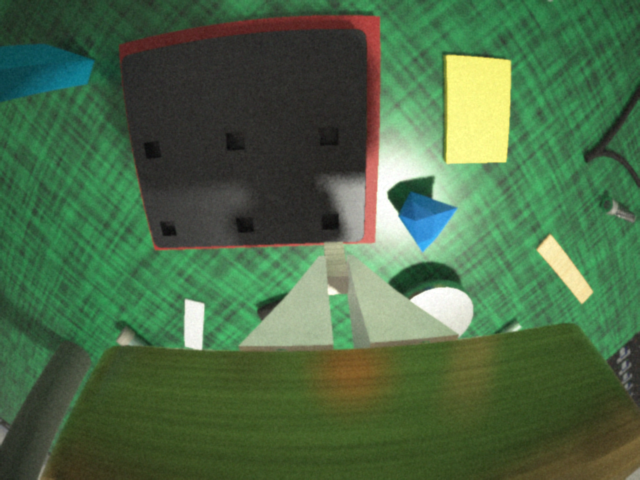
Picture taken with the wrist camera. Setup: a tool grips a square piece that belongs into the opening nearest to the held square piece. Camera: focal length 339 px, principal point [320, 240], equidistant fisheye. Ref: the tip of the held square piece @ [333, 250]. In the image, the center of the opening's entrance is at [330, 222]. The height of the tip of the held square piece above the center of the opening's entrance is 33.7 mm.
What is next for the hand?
It's lined up and straight, so slide it straight in.
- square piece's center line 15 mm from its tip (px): [335, 266]
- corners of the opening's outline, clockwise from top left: [321, 214], [338, 214], [338, 229], [321, 230]
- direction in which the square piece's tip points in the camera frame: [-0.02, -0.47, 0.88]
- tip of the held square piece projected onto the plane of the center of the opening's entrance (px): [330, 221]
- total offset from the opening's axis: 0.3 mm
